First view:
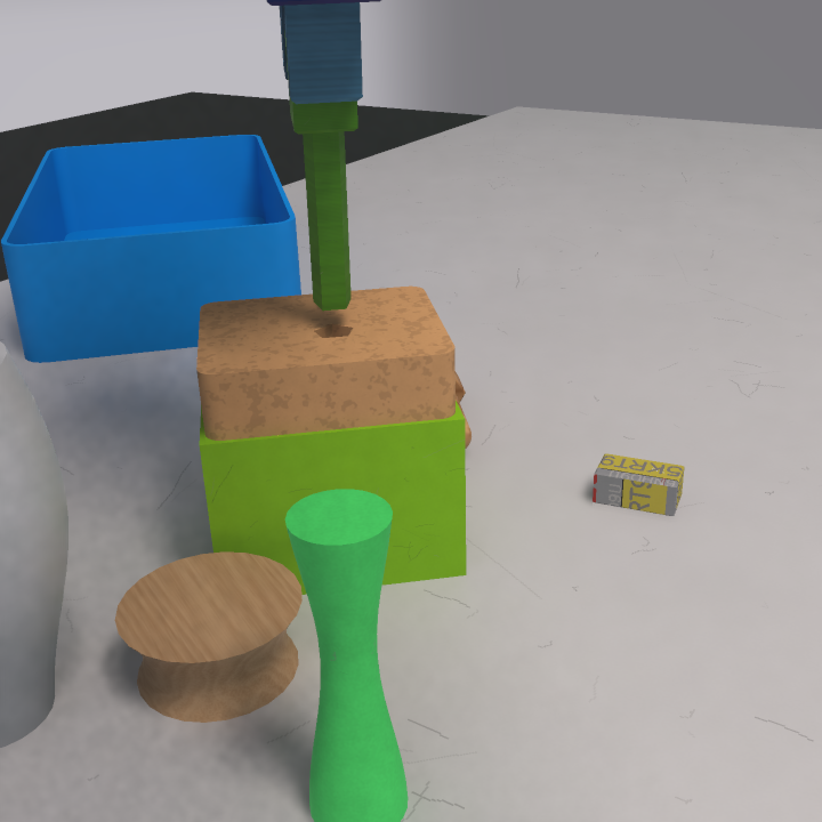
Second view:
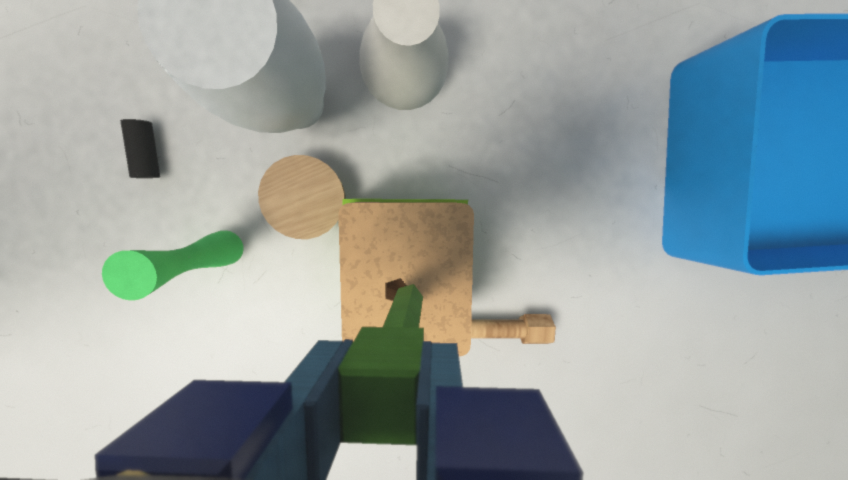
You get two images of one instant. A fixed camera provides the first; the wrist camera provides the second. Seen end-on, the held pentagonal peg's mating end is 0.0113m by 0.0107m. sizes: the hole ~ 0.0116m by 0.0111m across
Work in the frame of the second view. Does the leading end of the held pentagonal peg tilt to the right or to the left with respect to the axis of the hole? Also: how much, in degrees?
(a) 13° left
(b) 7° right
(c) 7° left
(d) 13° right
b
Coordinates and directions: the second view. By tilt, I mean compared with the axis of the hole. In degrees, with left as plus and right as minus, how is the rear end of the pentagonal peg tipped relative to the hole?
+7°
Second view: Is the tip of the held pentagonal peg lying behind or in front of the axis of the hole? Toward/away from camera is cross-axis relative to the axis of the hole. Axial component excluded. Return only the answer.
Behind
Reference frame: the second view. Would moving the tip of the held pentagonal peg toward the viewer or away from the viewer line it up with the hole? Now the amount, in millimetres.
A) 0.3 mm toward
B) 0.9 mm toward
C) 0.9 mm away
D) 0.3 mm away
B
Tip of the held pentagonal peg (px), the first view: [332, 302]
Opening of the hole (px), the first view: [333, 330]
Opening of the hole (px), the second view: [396, 290]
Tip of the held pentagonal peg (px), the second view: [409, 296]
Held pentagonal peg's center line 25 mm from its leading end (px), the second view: [403, 317]
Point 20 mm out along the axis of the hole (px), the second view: [396, 305]
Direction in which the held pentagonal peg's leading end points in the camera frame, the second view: [0.04, -0.13, 0.99]
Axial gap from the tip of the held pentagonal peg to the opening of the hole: 6.6 mm
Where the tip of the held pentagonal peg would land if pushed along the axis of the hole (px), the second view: [409, 292]
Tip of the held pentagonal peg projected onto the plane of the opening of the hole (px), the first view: [334, 323]
